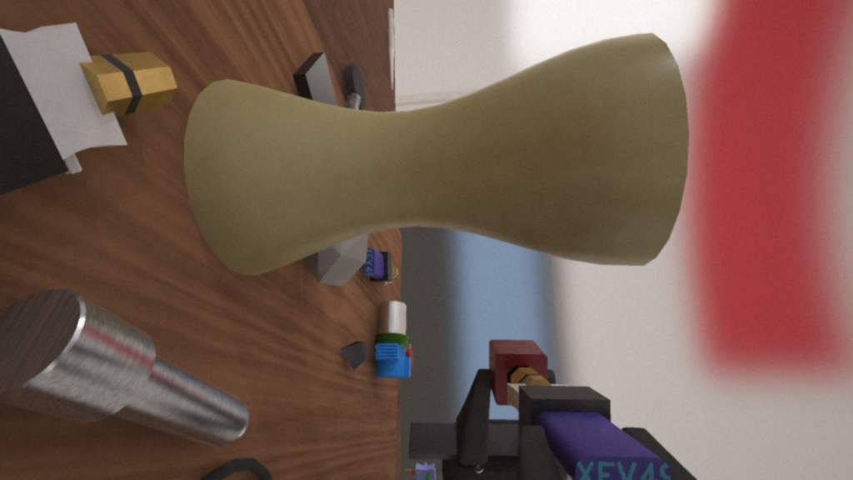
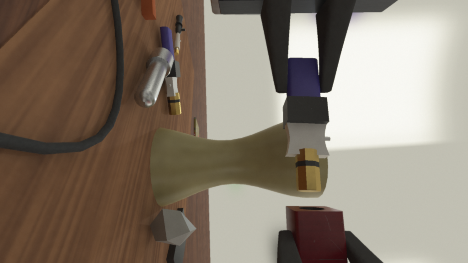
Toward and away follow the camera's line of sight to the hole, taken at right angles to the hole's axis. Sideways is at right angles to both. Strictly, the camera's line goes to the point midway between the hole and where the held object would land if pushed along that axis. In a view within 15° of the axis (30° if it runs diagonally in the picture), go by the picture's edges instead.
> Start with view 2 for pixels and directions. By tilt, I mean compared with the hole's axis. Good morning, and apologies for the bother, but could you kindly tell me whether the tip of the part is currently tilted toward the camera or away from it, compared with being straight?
Toward
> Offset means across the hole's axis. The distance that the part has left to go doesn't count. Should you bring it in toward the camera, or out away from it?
In toward the camera
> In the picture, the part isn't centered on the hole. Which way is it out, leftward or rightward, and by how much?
Leftward, 1.0 mm
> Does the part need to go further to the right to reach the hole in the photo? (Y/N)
Y
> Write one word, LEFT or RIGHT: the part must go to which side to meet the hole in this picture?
RIGHT
